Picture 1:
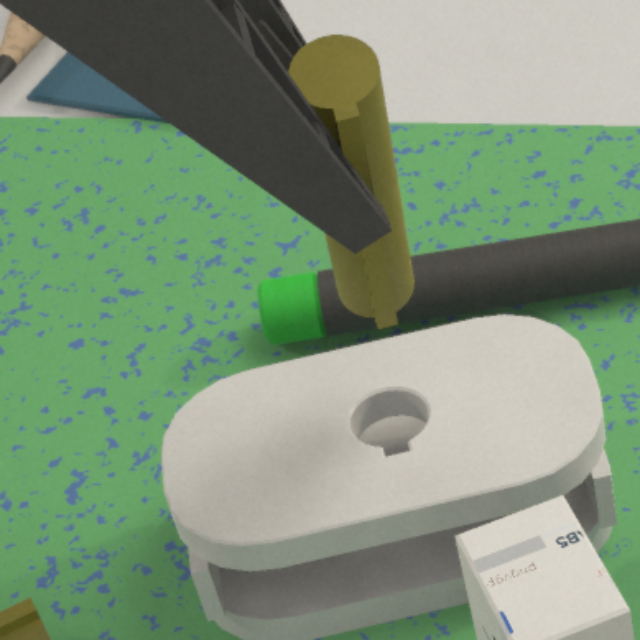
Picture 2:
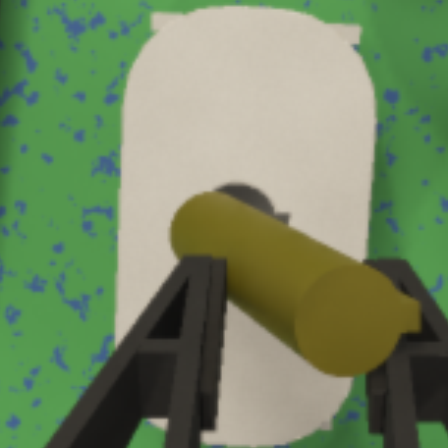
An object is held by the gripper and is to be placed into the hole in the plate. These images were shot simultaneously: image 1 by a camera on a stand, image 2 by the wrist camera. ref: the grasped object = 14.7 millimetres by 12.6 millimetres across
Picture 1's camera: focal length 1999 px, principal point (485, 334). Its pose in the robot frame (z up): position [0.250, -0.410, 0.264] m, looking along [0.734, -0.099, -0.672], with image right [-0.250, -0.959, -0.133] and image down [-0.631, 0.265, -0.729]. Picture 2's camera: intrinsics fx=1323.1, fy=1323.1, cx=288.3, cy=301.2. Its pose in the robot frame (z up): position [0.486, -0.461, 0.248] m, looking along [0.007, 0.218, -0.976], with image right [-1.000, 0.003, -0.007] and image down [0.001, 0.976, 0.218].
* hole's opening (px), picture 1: (388, 416)
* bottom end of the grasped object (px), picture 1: (375, 284)
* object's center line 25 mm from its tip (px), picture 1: (359, 201)
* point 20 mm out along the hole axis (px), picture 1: (368, 331)
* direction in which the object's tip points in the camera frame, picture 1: [0.05, 0.49, 0.87]
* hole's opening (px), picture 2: (237, 224)
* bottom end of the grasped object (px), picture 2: (210, 233)
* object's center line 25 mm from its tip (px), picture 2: (259, 264)
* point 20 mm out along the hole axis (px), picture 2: (231, 244)
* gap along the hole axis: 27.1 mm
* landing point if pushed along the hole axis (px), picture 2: (220, 206)
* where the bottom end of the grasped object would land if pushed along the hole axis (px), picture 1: (402, 401)

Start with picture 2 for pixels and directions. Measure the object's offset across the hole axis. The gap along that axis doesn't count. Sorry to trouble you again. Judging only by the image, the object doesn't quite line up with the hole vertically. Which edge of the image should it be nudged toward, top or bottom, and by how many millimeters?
Bottom, 3.0 mm

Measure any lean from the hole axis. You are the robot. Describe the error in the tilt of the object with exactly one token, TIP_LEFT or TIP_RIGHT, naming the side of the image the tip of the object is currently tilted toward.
TIP_LEFT

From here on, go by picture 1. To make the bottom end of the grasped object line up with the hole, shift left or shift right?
left
